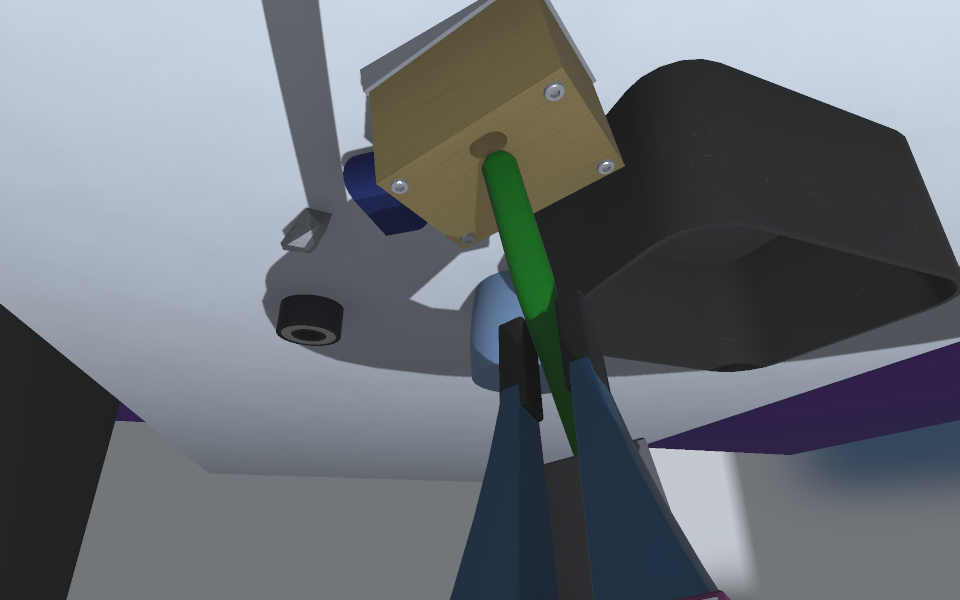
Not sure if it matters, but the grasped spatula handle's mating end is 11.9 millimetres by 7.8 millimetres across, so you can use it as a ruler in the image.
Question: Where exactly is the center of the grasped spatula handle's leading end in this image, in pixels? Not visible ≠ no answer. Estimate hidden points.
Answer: (496, 156)

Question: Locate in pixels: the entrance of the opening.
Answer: (488, 145)

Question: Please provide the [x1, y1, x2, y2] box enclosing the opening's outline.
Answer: [469, 131, 507, 158]

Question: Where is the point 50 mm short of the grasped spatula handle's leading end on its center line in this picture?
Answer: (533, 282)

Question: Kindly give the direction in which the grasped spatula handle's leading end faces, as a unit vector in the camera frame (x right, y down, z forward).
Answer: [-0.20, -0.85, 0.48]

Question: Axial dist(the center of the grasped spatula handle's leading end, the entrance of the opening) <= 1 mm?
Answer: yes

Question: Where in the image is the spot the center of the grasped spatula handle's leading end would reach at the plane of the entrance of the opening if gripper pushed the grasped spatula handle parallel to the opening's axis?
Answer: (496, 155)

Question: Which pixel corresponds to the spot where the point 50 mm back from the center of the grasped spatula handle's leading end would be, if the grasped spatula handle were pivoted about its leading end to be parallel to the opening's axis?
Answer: (525, 282)

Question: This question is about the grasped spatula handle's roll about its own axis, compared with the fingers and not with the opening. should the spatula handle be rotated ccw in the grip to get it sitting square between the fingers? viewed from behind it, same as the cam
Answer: yes

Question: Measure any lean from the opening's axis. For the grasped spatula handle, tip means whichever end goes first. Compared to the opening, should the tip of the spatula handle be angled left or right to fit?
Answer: Right.

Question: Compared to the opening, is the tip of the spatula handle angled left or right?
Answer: Left.

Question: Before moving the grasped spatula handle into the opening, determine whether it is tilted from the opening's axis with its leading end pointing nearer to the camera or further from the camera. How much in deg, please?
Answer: nearer, 1°

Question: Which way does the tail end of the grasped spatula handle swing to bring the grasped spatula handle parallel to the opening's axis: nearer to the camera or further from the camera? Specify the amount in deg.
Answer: nearer, 1°

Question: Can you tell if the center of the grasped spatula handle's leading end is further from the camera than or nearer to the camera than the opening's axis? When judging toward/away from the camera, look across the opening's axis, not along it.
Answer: further

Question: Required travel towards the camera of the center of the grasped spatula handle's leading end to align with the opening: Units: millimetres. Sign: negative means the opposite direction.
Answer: 5.5

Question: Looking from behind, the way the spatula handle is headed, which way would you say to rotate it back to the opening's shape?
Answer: Counterclockwise.

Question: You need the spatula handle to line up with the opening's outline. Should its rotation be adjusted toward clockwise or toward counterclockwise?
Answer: It should be adjusted toward counterclockwise.
